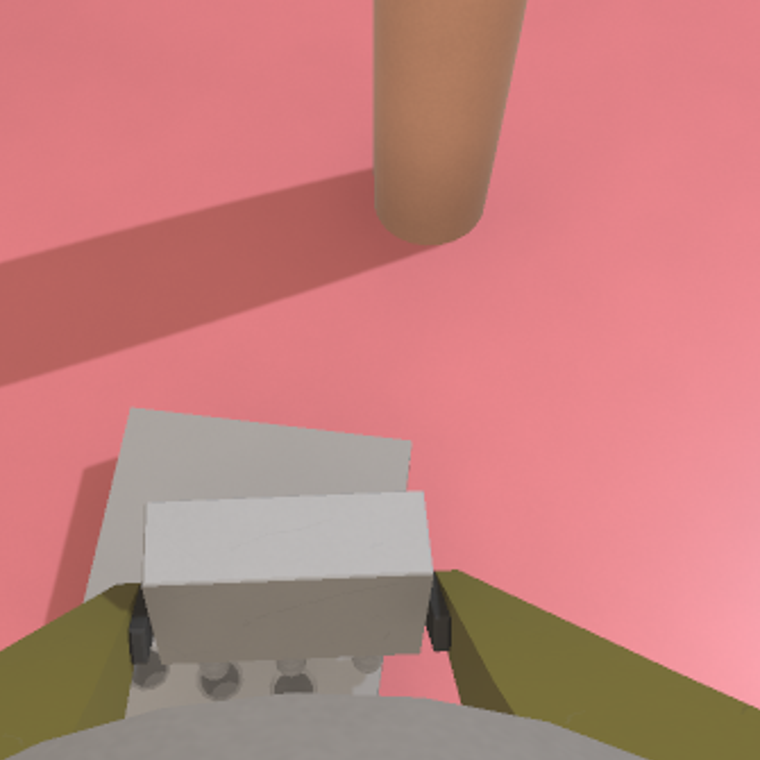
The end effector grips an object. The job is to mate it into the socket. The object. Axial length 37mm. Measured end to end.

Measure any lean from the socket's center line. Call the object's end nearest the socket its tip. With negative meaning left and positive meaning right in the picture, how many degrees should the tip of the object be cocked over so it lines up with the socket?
4°
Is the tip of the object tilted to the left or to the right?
The tip is tilted to the left.
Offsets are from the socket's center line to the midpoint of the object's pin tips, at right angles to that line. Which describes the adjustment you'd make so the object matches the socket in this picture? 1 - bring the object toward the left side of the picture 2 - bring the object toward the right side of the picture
1
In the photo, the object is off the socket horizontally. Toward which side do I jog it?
The left side
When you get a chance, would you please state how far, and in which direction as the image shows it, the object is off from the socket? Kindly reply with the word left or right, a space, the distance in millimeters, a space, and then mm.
right 11.5 mm
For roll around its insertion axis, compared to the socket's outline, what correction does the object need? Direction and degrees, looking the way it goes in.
Clockwise 12°
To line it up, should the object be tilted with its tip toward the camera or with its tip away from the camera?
Tilt it 10° with its tip away from the camera.
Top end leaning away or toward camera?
away
